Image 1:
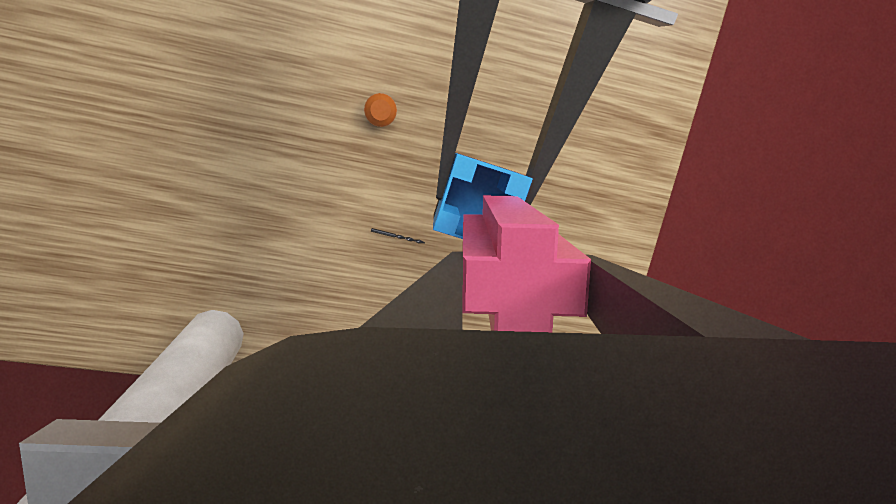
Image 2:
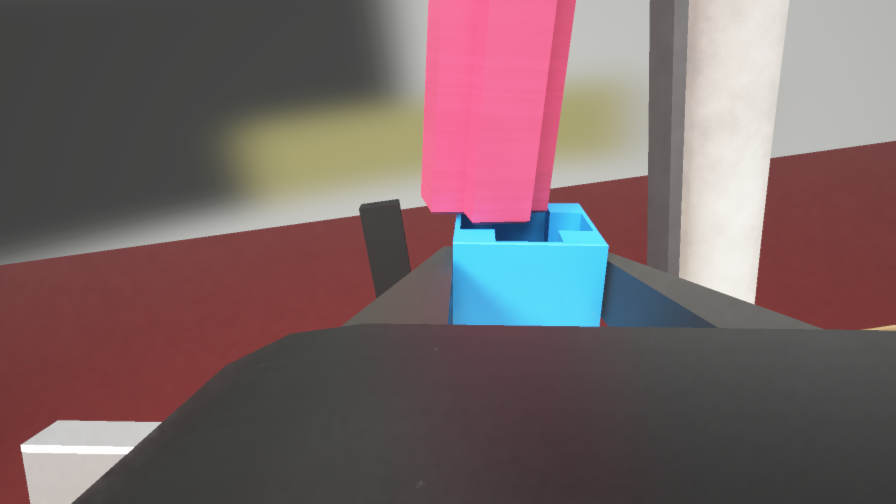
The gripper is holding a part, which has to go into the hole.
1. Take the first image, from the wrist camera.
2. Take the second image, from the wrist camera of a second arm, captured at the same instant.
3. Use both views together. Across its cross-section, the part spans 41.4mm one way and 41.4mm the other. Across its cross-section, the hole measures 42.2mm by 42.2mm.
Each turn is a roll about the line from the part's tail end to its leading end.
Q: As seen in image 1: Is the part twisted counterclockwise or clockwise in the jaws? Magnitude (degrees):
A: 0.0 degrees
